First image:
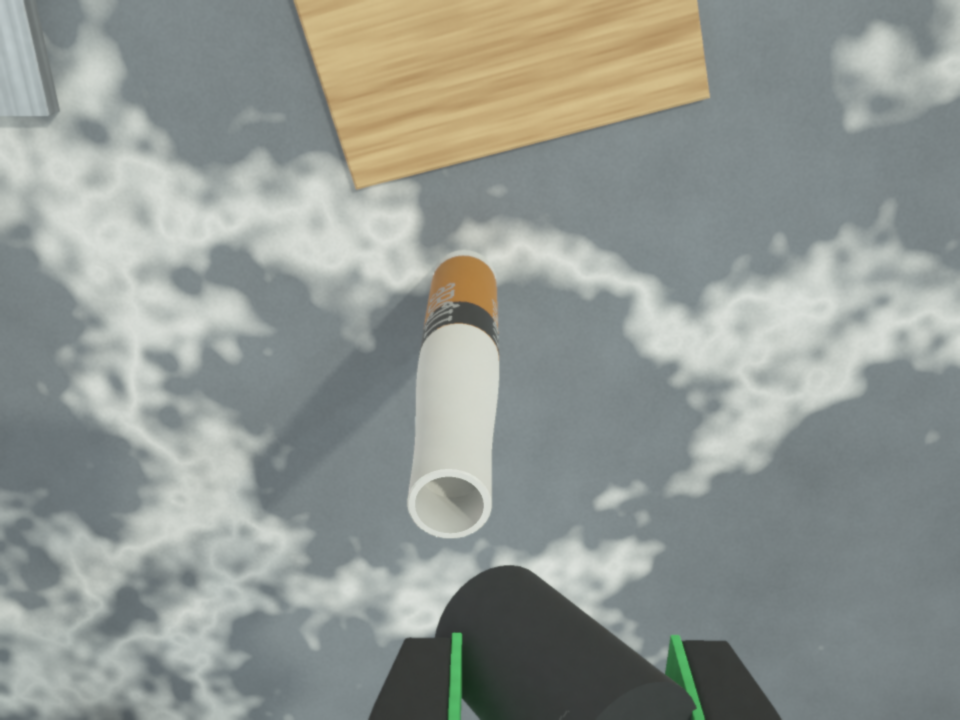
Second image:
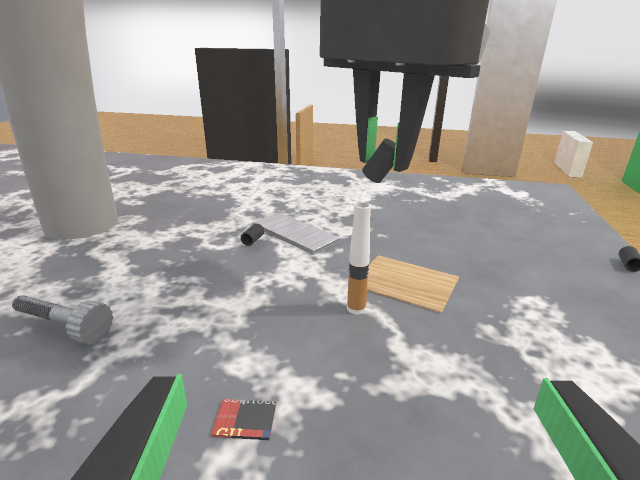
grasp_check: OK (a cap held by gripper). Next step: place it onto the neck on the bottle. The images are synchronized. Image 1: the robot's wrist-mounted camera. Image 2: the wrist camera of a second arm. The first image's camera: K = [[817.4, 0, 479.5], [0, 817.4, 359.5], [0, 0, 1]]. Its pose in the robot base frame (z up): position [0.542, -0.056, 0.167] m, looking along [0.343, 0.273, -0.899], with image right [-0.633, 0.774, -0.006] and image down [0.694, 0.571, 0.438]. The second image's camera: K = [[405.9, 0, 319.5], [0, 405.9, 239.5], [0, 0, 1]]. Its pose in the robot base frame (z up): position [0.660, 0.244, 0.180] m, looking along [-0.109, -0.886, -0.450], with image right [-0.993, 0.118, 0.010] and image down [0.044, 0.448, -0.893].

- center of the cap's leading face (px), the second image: (371, 175)
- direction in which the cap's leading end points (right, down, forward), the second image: [-0.50, 0.66, 0.57]

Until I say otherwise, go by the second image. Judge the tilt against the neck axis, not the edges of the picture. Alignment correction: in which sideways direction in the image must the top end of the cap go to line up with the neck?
Left
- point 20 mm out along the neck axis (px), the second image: (364, 177)
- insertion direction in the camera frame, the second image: [-0.01, 0.89, 0.45]
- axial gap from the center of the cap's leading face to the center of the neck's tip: 23.0 mm
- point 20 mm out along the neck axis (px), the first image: (442, 607)
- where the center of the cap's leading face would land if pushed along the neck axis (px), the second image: (369, 207)
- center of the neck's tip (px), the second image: (362, 205)
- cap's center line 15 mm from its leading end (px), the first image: (570, 700)
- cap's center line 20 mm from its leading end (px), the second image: (389, 152)

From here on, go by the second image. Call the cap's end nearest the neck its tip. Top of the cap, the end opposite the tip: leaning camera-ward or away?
Camera-ward

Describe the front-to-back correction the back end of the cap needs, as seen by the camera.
Leaning away from the camera
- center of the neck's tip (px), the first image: (449, 505)
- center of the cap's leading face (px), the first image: (493, 627)
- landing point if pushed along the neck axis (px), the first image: (491, 505)

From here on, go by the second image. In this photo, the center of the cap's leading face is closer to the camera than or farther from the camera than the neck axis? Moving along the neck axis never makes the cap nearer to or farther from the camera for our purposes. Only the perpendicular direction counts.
closer

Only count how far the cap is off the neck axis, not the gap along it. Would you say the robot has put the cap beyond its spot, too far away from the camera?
No

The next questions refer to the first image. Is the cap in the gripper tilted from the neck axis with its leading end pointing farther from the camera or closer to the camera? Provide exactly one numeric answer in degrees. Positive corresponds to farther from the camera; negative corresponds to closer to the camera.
+13.4
